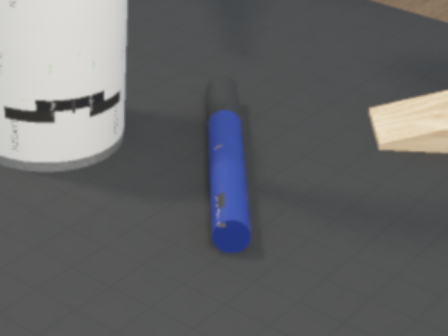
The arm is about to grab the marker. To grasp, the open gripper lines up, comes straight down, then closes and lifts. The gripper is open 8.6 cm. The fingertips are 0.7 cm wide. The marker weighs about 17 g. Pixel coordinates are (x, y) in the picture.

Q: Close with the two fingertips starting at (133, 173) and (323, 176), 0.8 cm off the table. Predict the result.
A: It's held firmly, and lifts cleanly.
